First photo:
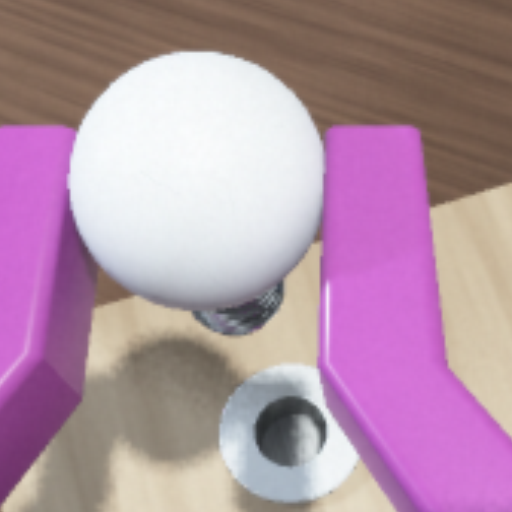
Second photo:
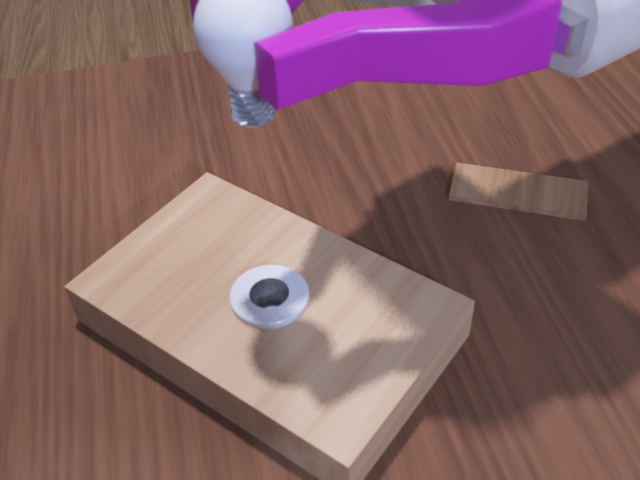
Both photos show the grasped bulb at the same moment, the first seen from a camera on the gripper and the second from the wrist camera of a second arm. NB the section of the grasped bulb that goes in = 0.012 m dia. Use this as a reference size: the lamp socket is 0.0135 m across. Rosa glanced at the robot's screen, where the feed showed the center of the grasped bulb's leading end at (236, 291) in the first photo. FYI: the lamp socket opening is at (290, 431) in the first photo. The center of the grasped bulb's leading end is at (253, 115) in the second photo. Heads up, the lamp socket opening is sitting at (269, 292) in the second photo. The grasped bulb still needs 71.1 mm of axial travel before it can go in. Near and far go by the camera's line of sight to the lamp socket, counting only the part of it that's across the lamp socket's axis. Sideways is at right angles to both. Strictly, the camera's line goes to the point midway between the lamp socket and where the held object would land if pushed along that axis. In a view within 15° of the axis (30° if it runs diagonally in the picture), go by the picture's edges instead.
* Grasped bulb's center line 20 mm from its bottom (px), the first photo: (209, 213)
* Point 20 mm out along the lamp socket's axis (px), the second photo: (263, 251)
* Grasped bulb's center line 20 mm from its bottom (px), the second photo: (246, 50)
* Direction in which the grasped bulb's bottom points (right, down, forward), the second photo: [0.03, 0.71, 0.71]
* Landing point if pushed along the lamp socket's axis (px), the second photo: (274, 290)
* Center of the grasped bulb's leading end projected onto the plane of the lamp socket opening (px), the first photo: (290, 441)
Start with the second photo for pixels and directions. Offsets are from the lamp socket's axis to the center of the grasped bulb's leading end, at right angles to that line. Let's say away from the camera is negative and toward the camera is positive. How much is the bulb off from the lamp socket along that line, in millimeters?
-1 mm
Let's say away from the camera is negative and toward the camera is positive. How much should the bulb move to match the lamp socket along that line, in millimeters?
+1 mm
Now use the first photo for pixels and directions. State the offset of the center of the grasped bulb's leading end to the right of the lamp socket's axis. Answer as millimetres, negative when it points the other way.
-1
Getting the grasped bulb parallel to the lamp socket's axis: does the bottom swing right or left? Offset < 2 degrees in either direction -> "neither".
neither
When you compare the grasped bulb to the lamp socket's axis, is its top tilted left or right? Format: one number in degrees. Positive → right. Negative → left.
0
